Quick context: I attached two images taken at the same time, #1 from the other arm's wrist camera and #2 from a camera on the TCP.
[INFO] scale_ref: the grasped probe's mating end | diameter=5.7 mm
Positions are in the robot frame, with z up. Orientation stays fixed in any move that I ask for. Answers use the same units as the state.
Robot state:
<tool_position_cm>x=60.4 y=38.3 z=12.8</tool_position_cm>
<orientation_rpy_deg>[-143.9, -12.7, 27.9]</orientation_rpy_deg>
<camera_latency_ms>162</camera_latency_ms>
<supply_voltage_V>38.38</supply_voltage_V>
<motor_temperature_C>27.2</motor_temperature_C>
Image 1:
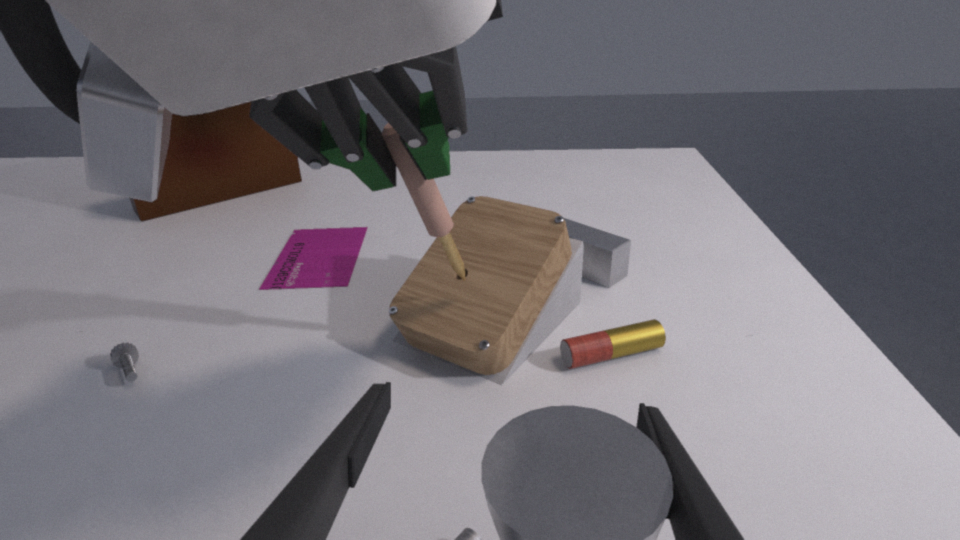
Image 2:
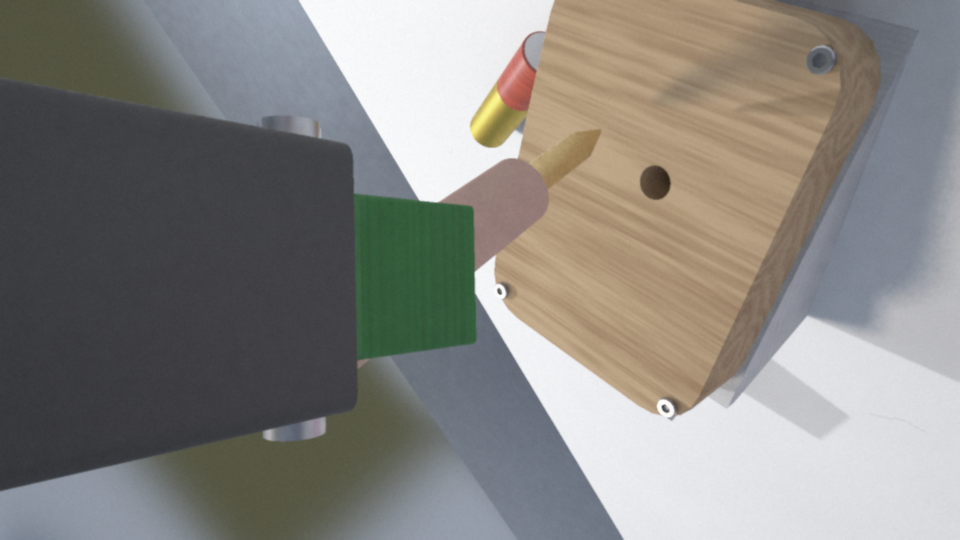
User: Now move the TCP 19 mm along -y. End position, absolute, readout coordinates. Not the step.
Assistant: x=60.4 y=36.4 z=12.8
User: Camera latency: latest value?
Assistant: 162 ms
